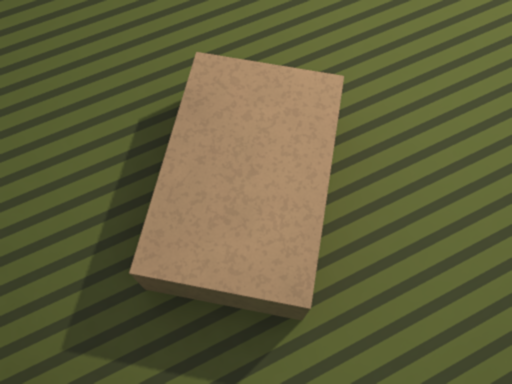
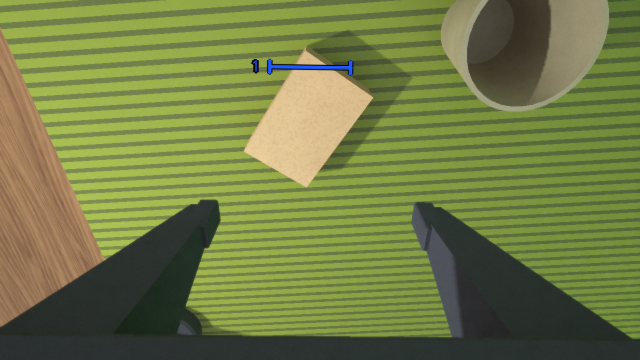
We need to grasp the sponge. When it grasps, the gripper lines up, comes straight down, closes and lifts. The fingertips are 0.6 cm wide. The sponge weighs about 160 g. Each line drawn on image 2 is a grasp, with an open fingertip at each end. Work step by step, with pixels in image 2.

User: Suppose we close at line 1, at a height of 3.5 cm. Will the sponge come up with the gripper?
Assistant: Open fingertips: [269, 66] and [350, 67]
Way in: clear.
Between the pads: nothing. They close 0.6 cm short of it.
Answer: No.
